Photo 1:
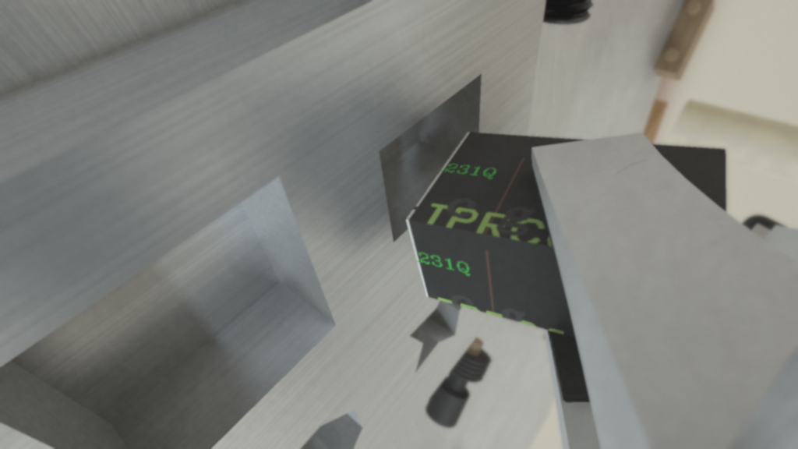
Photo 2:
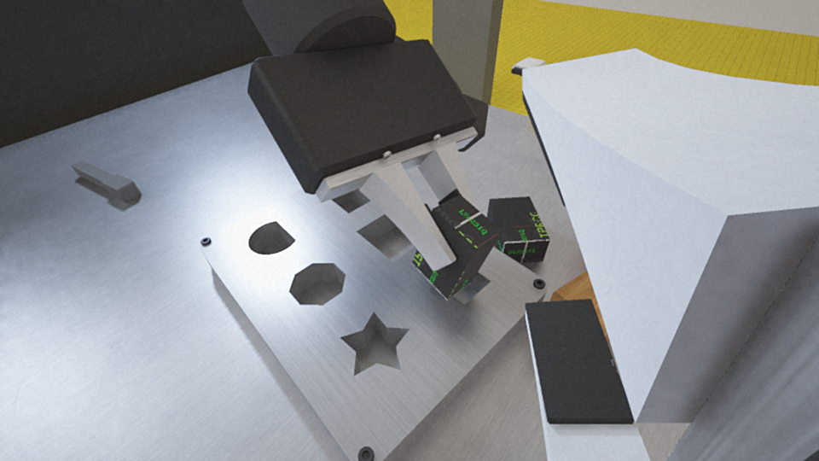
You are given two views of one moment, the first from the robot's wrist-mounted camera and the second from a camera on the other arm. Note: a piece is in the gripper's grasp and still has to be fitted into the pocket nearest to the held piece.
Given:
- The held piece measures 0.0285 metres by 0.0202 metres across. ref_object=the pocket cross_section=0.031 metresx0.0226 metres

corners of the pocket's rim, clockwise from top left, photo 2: [423, 272], [450, 252], [491, 281], [464, 304]
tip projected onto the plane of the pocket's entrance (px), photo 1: [424, 201]
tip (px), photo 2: [441, 273]
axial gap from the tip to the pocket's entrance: 5.8 mm
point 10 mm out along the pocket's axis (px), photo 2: [458, 265]
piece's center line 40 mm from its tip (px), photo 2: [465, 225]
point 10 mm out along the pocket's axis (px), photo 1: [479, 175]
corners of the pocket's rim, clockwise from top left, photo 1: [378, 151], [481, 73], [477, 163], [393, 242]

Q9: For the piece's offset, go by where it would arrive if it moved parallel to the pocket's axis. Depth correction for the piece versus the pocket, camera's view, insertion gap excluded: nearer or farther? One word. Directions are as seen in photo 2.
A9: farther
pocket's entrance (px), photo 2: [456, 276]

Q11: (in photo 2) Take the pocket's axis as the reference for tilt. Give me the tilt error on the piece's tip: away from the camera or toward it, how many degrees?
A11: Away from the camera, 2°

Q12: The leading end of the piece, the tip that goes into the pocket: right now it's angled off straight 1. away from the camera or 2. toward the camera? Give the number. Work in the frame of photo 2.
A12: 1
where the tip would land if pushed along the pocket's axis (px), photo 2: [441, 279]

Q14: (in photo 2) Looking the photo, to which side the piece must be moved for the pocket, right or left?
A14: Right

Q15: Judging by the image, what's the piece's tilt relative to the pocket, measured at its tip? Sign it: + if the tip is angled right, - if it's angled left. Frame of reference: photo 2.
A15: -15°

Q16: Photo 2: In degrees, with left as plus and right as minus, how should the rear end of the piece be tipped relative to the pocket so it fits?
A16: +15°
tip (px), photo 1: [446, 211]

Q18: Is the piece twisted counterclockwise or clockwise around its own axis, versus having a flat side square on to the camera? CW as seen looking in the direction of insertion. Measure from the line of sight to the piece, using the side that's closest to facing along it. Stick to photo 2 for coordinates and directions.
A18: clockwise
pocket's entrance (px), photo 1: [437, 158]

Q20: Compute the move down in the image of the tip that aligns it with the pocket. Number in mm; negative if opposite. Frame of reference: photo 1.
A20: -9.0

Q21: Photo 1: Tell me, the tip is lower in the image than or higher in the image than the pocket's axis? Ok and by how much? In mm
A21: lower, 9.0 mm

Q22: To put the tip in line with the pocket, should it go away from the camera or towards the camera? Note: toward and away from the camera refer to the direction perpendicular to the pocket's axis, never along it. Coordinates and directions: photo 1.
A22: towards
